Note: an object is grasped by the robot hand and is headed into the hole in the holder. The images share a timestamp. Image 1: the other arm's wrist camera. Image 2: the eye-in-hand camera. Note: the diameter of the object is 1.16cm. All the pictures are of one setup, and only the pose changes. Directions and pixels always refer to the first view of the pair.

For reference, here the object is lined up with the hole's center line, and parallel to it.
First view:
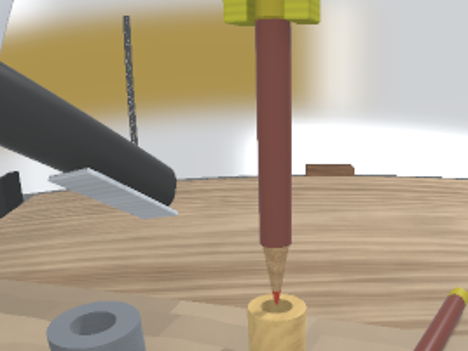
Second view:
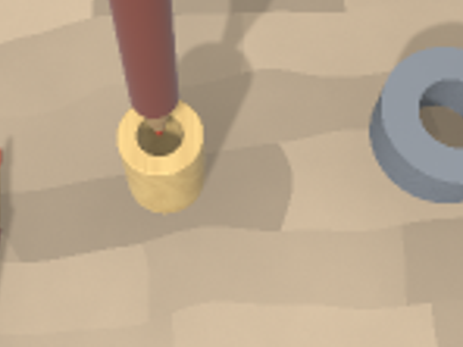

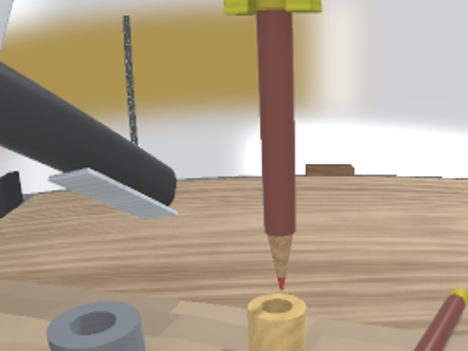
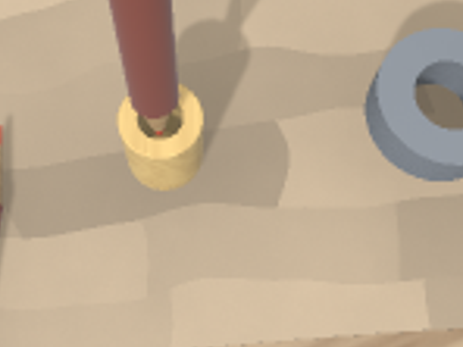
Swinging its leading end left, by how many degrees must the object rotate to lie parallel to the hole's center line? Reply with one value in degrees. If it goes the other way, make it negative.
1
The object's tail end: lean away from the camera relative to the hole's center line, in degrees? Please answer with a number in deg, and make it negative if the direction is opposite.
-4
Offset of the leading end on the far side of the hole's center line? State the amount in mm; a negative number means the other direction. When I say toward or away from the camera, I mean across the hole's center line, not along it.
5.5
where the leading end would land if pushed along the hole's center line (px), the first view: [281, 299]

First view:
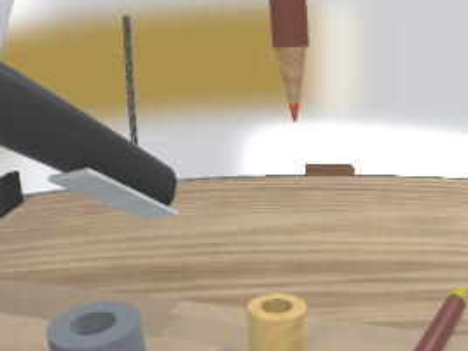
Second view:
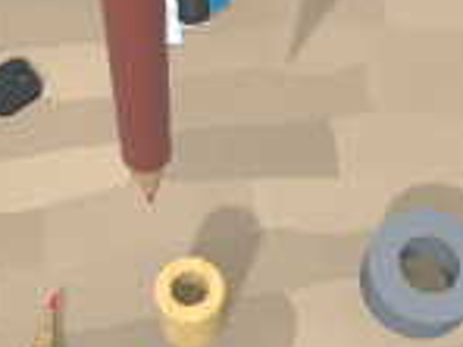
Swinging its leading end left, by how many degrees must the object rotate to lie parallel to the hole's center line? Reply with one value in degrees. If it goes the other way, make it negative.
3
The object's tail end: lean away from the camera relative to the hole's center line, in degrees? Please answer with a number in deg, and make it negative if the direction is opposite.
-3
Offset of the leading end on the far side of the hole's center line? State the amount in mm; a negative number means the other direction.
-2.7
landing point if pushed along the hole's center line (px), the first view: [294, 309]

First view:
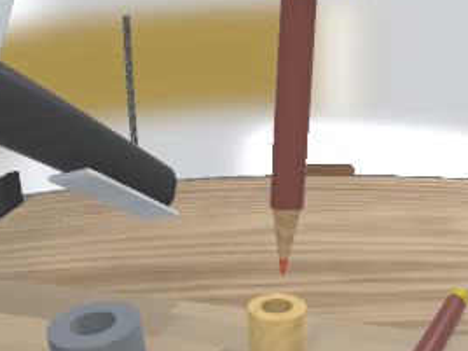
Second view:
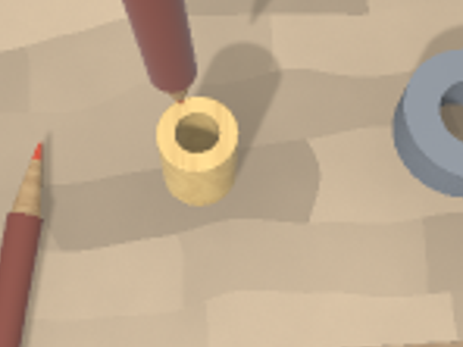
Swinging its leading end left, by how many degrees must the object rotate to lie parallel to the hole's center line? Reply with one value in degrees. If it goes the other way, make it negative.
-4
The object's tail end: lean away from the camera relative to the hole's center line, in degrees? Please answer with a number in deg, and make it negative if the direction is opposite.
3
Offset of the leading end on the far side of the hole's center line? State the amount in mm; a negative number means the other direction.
-4.5
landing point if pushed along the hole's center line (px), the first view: [282, 311]

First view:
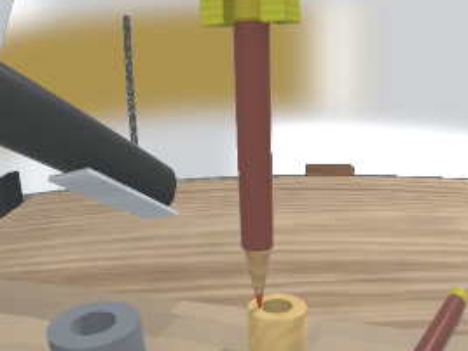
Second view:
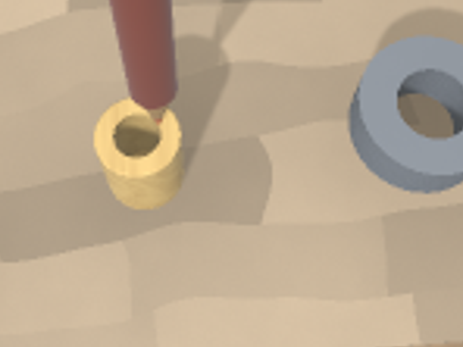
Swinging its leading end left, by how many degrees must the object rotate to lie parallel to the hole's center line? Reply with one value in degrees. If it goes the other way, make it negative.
0
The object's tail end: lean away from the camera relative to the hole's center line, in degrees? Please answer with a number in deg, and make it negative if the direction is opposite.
-1
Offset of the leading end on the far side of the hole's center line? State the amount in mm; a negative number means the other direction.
-1.0
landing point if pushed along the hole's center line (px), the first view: [259, 307]
